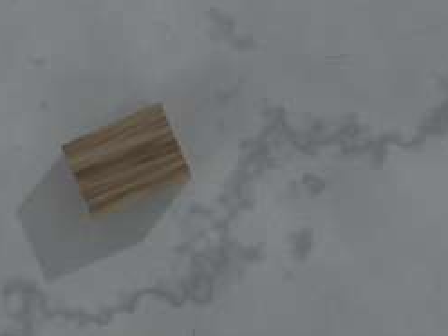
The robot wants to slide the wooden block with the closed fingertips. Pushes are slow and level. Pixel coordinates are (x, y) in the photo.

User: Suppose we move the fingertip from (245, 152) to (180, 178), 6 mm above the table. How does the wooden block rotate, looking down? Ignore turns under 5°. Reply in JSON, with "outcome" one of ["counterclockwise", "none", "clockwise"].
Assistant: {"outcome": "clockwise"}
